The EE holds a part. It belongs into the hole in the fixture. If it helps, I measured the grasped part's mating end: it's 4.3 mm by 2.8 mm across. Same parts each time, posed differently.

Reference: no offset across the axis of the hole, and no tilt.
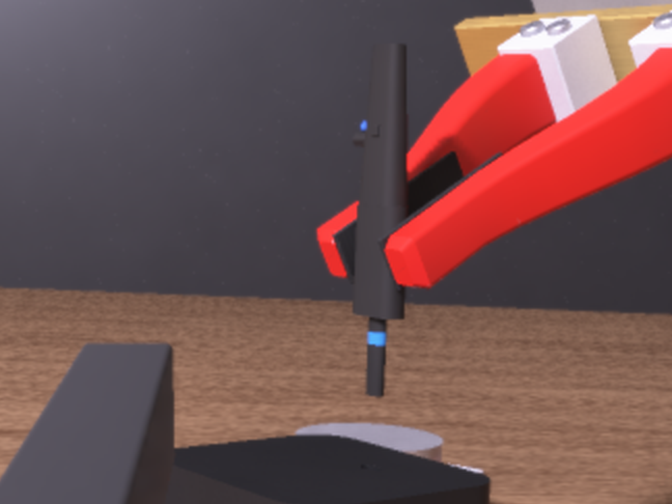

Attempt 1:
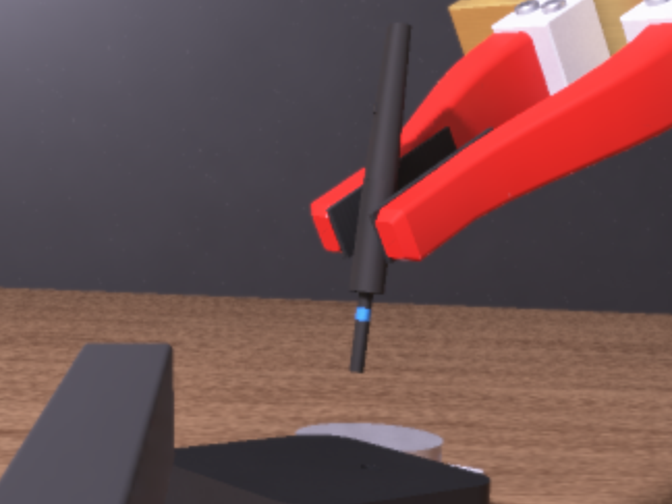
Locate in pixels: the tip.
(356, 372)

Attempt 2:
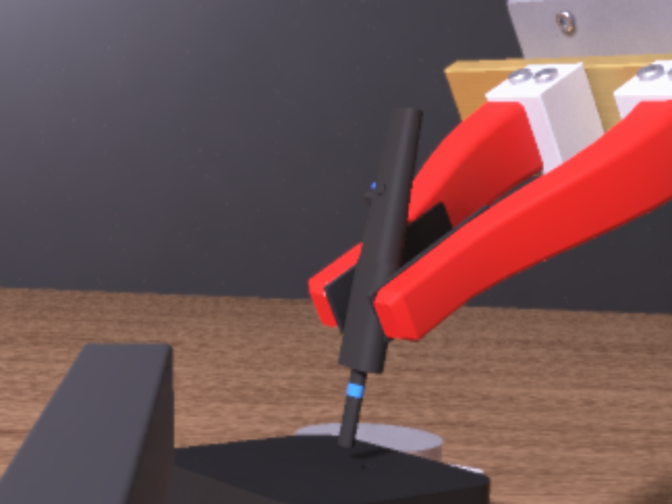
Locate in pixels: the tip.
(345, 445)

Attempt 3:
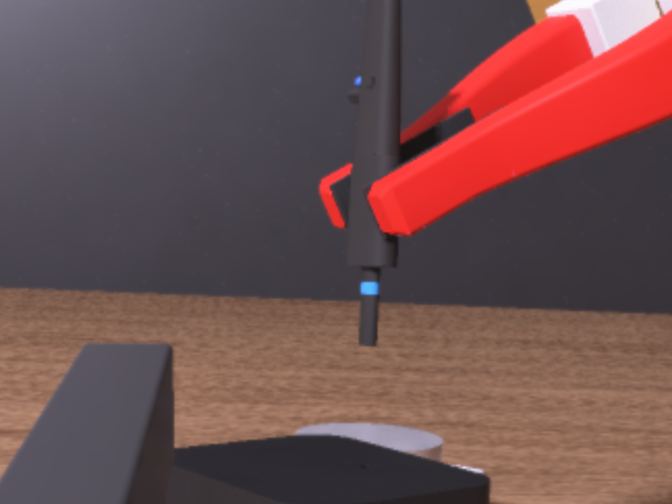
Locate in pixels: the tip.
(367, 345)

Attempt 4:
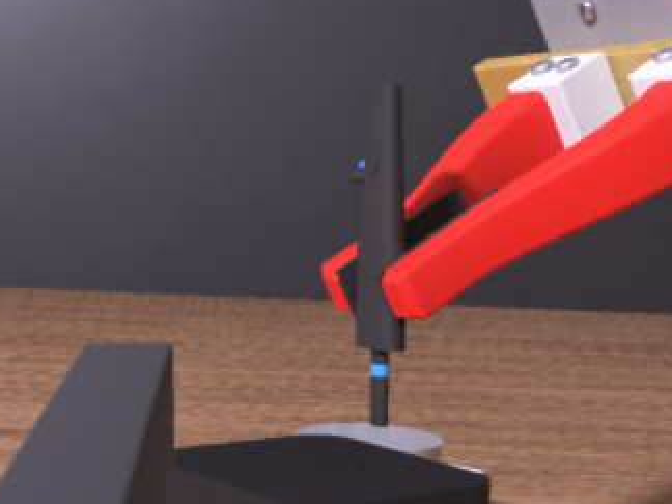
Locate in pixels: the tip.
(378, 425)

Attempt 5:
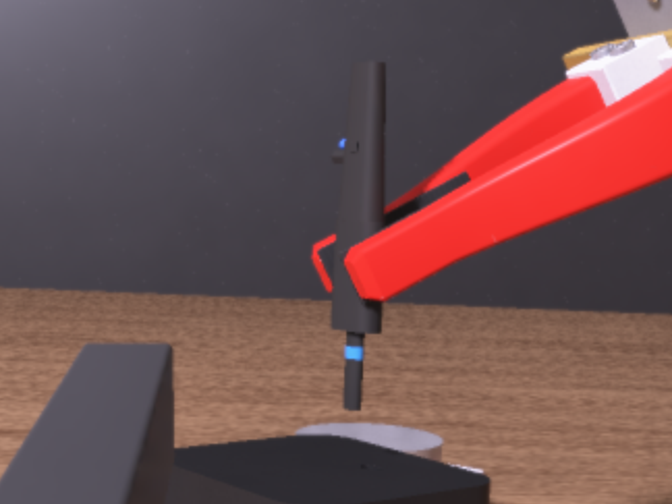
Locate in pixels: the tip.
(351, 409)
